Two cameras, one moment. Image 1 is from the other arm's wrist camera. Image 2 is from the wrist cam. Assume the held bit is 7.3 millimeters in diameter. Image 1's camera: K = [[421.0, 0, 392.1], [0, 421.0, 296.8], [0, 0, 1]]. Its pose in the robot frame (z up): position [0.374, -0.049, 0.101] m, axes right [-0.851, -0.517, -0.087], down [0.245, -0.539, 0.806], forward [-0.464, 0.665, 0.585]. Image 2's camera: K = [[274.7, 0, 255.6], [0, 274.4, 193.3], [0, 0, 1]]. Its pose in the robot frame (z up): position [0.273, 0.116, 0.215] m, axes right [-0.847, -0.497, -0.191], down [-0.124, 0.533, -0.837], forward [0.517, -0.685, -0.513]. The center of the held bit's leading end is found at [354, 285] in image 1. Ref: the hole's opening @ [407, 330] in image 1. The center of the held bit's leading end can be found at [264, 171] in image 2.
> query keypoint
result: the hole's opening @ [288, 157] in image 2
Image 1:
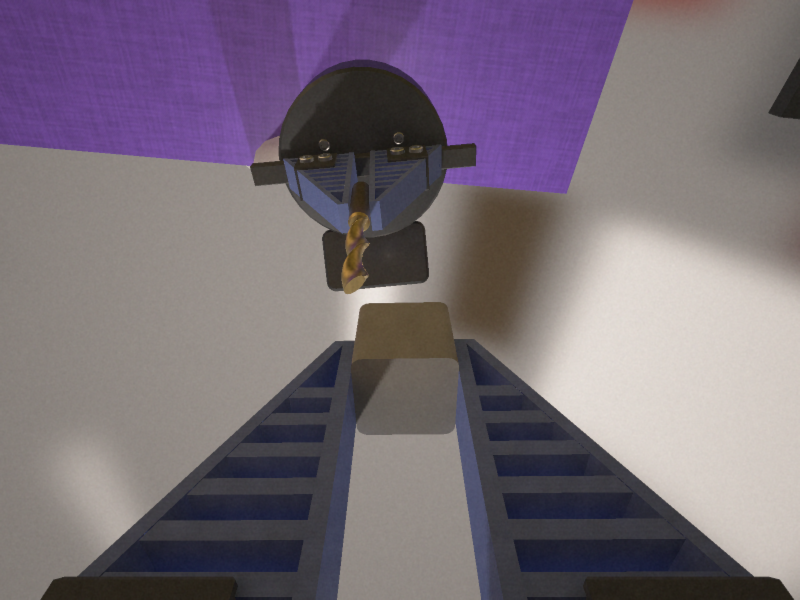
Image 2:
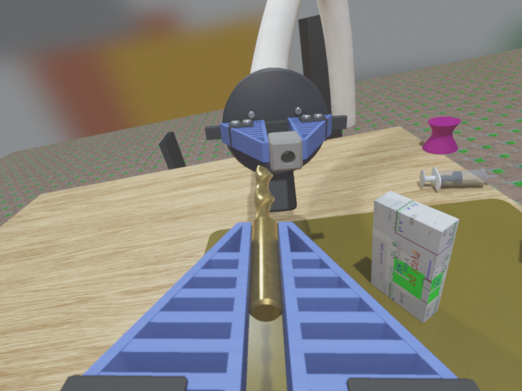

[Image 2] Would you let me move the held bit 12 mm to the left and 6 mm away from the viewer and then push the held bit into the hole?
Not yet. That move goes the wrong way. Swing the held bit's rear end 3.4° to the right and 3.8° toward the viewer, pivoting on its leading end. Move the held bit 12 mm to the right and 6 mm away from the viewer. Then push it straight in.
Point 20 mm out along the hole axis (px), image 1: [406, 282]
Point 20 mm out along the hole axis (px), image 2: [293, 171]
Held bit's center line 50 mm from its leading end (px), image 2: [265, 253]
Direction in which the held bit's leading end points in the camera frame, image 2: [0.02, -0.51, 0.86]
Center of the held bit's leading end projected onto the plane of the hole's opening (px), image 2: [261, 152]
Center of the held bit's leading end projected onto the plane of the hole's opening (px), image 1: [342, 347]
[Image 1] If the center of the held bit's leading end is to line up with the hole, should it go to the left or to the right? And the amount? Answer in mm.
Right, 13 mm
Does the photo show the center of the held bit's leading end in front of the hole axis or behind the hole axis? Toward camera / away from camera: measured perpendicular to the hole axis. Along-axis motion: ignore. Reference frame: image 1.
Behind
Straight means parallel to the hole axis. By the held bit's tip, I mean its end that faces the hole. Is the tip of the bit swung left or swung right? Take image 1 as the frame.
It's swung right.
